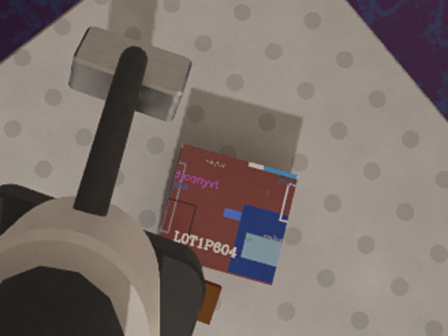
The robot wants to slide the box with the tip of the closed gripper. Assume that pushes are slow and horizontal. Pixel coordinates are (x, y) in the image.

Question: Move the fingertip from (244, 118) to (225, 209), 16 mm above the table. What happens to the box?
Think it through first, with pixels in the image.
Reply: In the image, it goes mostly down.
The center of mass is at (225, 212).
The push's line passes through the center of mass.
Pushing down, through the center of mass, slides it with almost no turn.
Answer: It slides along with almost no turn.
